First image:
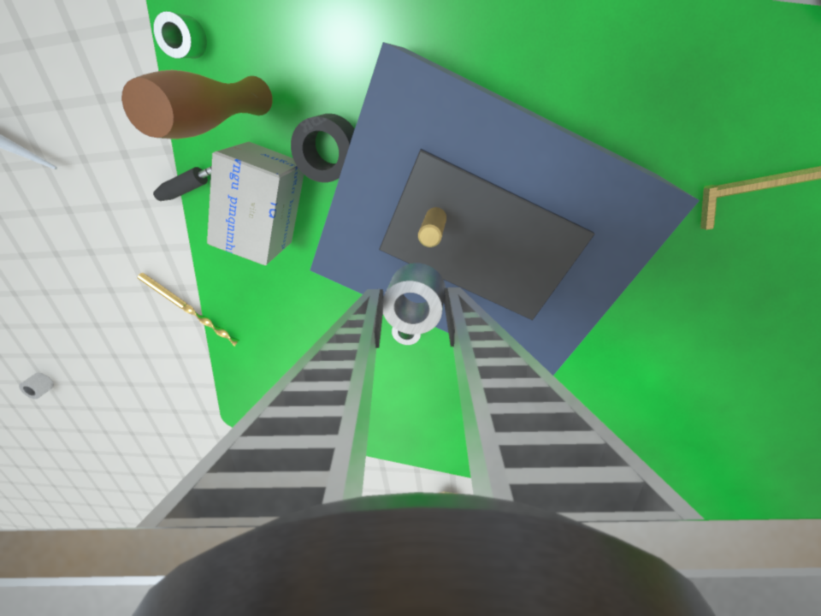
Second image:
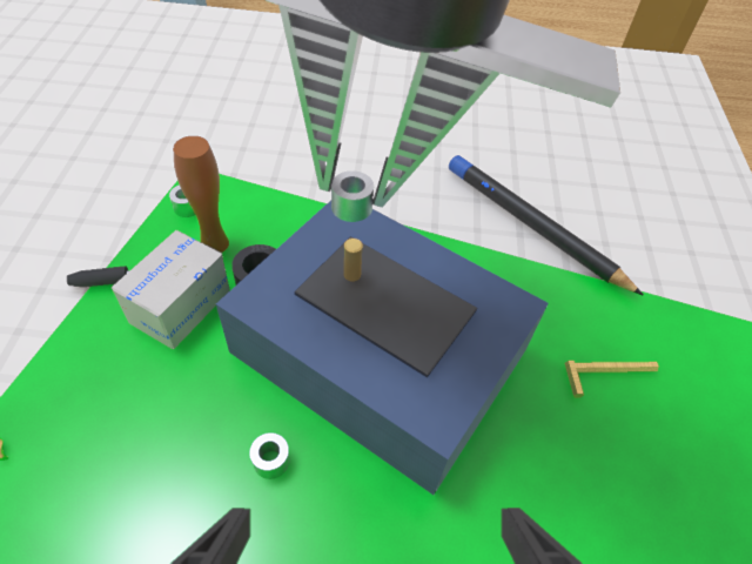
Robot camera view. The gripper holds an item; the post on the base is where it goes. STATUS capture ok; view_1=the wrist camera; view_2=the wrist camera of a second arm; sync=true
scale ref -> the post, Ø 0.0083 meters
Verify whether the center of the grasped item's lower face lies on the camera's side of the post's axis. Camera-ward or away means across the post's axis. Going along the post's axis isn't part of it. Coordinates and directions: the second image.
yes
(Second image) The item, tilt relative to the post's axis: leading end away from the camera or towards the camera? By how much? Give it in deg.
towards, 0.8°
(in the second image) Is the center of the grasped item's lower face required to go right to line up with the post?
yes
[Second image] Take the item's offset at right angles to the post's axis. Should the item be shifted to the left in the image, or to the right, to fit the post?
It should be shifted to the right.
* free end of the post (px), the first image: x=429, y=236
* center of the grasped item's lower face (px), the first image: x=418, y=288
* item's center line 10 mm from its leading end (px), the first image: x=412, y=304
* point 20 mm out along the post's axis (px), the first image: x=421, y=259
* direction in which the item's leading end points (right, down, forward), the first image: [0.16, -0.48, 0.86]
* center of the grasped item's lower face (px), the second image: x=352, y=207
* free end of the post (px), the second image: x=353, y=244
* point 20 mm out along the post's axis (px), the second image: x=354, y=212
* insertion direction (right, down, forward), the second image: [-0.05, 0.61, 0.79]
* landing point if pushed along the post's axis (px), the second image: x=350, y=253
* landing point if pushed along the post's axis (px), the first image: x=429, y=252
